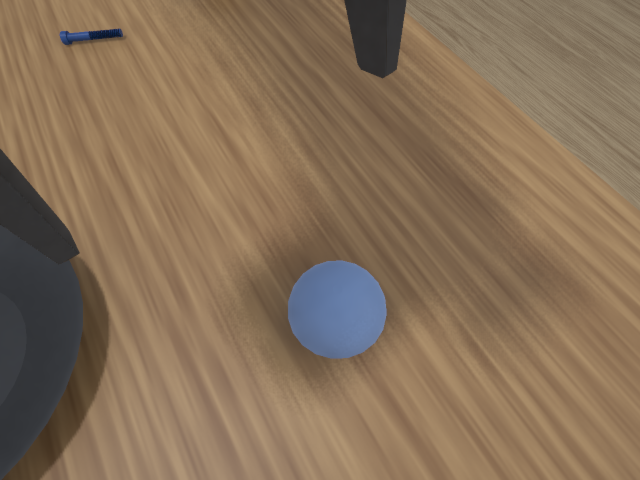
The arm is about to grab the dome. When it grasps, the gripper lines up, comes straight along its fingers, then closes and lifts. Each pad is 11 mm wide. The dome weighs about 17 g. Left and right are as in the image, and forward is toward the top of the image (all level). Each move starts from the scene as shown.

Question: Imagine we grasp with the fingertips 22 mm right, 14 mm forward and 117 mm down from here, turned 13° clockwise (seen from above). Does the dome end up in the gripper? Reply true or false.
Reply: true

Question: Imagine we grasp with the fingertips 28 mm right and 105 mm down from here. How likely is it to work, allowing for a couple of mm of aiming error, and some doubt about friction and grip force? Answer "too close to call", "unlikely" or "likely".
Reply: too close to call

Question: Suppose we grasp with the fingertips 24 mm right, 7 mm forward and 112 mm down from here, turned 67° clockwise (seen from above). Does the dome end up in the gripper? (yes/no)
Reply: yes

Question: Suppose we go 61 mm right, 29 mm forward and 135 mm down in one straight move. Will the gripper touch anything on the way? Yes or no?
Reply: Yes

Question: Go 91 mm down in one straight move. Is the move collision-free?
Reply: Yes.

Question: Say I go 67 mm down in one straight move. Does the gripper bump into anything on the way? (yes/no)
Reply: no

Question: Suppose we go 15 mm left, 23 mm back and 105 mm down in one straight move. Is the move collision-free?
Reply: No

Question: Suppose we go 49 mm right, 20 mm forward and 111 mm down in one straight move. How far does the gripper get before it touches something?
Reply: About 114 mm
